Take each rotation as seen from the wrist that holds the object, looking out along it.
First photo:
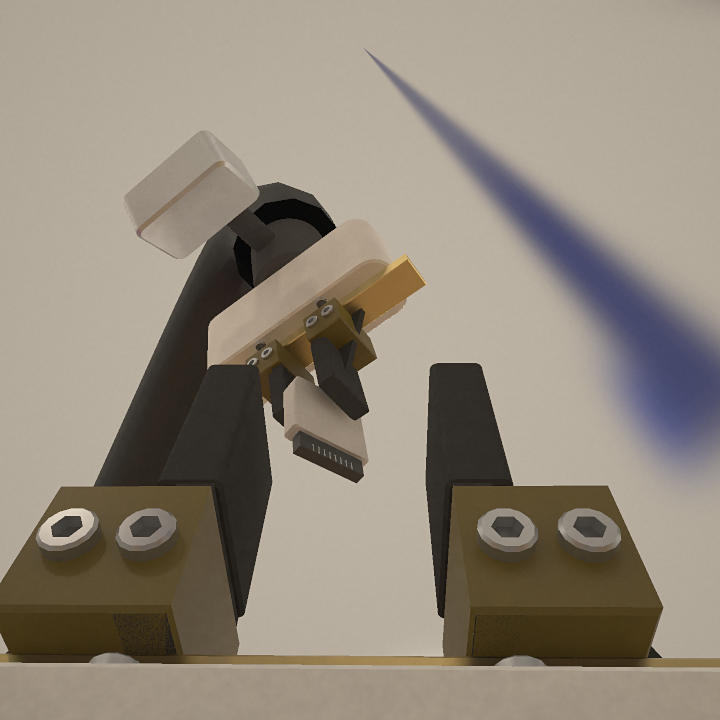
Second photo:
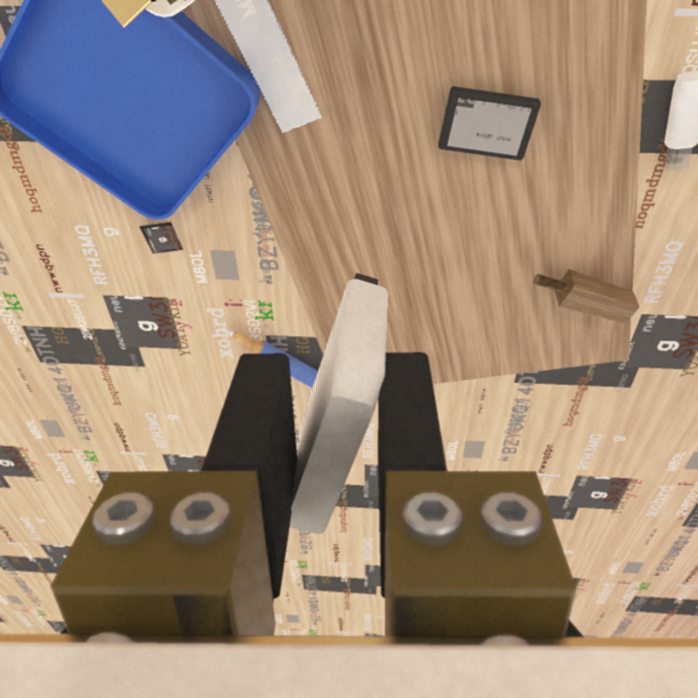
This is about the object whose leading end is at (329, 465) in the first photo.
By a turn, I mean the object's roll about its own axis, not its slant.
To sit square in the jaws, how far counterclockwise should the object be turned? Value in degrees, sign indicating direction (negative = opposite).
18
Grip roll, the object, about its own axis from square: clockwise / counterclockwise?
clockwise
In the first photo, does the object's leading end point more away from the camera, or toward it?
toward
